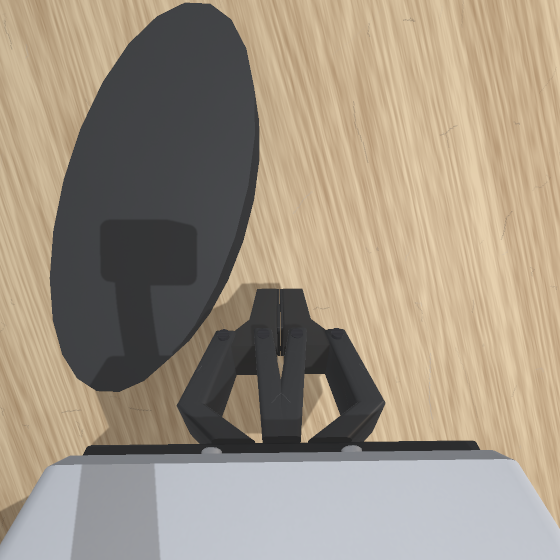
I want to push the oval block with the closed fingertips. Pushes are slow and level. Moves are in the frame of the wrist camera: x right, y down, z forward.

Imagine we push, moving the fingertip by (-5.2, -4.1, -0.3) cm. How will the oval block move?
It slides along with almost no turn.

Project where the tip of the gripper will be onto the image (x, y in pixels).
(171, 217)

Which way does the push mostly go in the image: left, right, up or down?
left

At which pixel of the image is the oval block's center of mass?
(163, 213)
